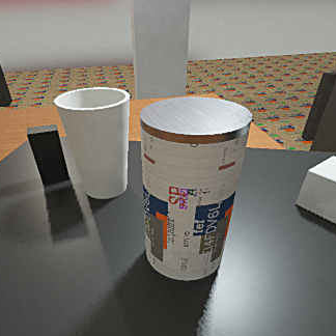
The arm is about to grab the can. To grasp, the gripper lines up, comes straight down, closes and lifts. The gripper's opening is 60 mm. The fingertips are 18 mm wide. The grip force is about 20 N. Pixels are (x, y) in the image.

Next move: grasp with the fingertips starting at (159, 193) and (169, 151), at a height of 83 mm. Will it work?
No.
